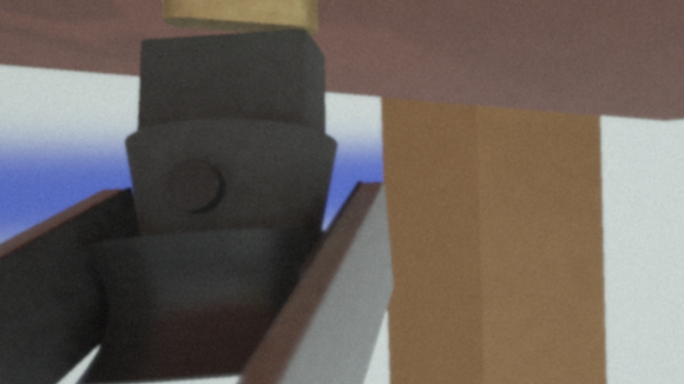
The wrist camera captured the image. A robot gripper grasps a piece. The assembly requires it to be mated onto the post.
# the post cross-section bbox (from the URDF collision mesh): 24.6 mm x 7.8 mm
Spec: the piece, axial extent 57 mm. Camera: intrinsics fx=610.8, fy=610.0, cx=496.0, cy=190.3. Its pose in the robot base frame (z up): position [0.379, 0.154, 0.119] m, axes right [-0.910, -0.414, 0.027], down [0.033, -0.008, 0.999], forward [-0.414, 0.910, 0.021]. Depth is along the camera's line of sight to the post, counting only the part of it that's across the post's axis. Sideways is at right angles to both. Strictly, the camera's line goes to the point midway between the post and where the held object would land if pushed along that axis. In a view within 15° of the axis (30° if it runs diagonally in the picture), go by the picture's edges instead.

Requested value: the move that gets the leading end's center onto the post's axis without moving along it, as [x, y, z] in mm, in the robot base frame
[-0.9, -8.4, 0.0]
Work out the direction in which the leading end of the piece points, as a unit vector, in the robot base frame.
[-0.05, 0.22, -0.97]
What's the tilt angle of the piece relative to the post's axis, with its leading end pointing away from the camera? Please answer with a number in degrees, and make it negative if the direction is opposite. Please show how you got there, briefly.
If it were straight, the piece would be seen about 78° from end-on
It's seen about 66° from end-on
Its rear end leans 78 - 66 = 12° towards the camera, so its leading end points away from the camera
Final answer: 12
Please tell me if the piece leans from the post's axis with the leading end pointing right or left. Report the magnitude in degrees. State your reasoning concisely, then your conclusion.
Leading end at [237, 48]
50 mm back along its center line: [233, 324]
If it were straight, that would be at [247, 317]
The difference has a component of 12.7 px left
At about 6.15 px/mm, that's 12.7 / 6.15 = 2.1 mm
Its rear end leans asin(2.1 / 50) = 2° that way, so its leading end points right
Final answer: right, 2°
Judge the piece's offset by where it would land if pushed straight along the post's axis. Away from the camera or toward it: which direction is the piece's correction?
Toward the camera.
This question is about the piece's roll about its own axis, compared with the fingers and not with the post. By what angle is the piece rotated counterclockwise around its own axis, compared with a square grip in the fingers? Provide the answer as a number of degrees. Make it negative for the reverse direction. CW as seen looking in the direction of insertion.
0
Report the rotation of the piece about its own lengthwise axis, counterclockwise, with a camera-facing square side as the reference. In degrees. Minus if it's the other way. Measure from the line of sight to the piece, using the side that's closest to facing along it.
23
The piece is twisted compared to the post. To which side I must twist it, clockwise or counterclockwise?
Clockwise
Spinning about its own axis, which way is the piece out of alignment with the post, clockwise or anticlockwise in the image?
It's out anticlockwise.
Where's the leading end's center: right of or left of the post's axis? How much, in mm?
left, 1.2 mm
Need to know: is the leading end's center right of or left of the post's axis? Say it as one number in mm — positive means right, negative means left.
-1.2
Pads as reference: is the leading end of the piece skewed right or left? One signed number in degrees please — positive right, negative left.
-2
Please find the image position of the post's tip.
[244, 27]
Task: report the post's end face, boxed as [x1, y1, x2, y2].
[163, 17, 317, 35]
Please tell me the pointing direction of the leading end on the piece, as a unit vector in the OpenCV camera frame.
[-0.07, -0.98, 0.20]
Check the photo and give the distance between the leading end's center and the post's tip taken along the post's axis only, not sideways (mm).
2.0 mm
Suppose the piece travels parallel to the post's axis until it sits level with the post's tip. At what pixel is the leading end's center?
[237, 37]
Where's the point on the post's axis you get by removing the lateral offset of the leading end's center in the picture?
[244, 38]
